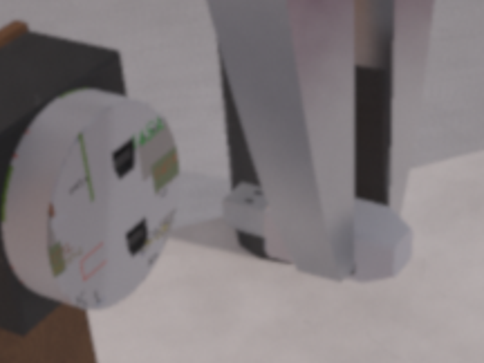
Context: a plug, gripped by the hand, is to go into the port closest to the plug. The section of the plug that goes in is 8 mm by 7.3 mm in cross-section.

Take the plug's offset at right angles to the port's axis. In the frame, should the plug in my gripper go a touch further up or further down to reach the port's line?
up
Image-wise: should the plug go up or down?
Up
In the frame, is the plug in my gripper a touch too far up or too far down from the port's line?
down
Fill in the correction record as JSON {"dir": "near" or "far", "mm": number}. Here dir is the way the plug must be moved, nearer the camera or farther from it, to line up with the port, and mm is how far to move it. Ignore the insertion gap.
{"dir": "far", "mm": 4.9}
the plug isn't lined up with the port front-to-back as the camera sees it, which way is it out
forward, toward the camera
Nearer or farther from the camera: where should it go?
farther
